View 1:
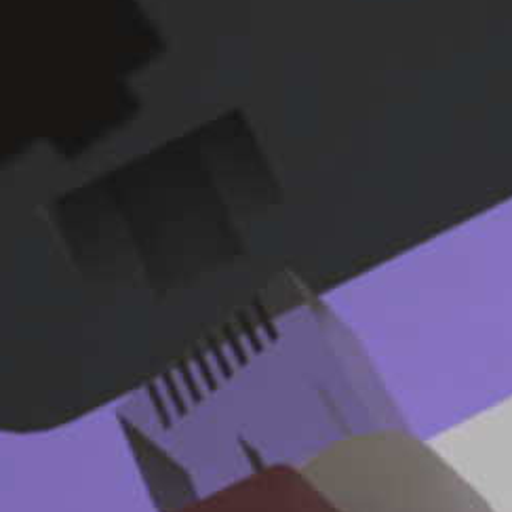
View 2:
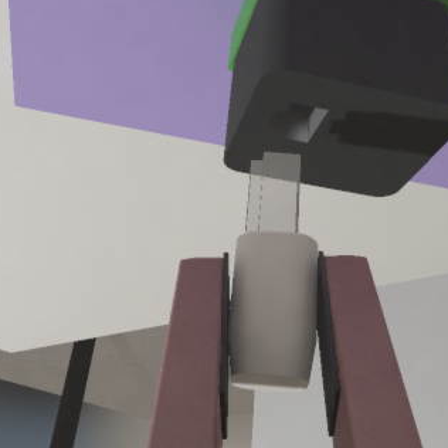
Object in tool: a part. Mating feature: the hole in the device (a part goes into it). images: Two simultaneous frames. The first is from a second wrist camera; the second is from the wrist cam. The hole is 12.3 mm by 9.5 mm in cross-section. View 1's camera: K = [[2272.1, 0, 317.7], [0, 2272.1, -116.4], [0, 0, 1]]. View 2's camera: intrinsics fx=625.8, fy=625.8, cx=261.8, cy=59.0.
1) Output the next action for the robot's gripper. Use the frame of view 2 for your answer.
Swing the part's back end 2° toward the viewer, pivoting on its leading end. Turn it 15° clockwise, as seen from its back end. Shift the part 3.4 mm to the right and 1.1 mm away from the viewer. Then guide it straight in.
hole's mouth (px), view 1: [163, 203]
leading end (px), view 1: [235, 367]
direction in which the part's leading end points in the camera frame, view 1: [-0.33, -0.44, 0.83]
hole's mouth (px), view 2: [300, 123]
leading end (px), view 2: [281, 167]
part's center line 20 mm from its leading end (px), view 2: [275, 276]
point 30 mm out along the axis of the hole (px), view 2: [297, 274]
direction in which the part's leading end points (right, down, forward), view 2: [0.07, -0.80, 0.60]
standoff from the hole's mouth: 10.5 mm
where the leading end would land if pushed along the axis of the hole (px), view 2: [282, 119]
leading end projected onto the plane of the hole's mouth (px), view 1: [185, 248]
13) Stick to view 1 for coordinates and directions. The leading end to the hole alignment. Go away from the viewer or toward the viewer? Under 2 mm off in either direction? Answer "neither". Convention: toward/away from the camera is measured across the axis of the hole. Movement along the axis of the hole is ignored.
toward
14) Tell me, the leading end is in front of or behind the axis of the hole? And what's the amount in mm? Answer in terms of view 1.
3.6 mm behind
